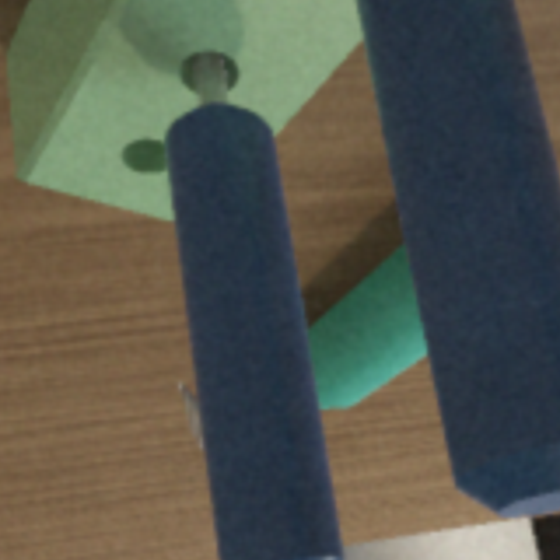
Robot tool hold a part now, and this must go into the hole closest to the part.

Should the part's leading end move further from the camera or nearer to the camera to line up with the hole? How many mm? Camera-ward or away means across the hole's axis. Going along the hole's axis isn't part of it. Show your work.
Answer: Tip at (181, 383), hole at (148, 156)
Gap along the axis ≈ 25.5 mm
Pushed straight in, it lands at (151, 152)
Its miss has a component of 4.1 px nearer to the camera
Scale that way ≈ 6.5 px/mm
Offset = 4.1 / 6.5 = 0.6 mm
Final answer: 0.6 mm further
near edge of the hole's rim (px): (146, 138)
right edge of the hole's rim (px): (176, 156)
